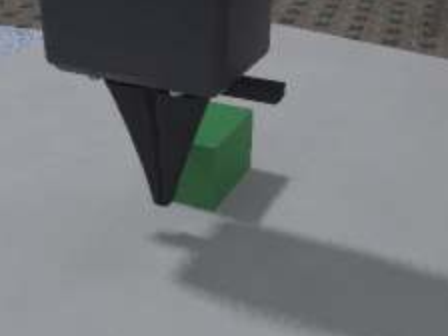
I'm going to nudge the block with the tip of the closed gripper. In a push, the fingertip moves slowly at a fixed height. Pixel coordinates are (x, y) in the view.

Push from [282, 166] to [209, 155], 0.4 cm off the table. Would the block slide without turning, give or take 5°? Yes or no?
No
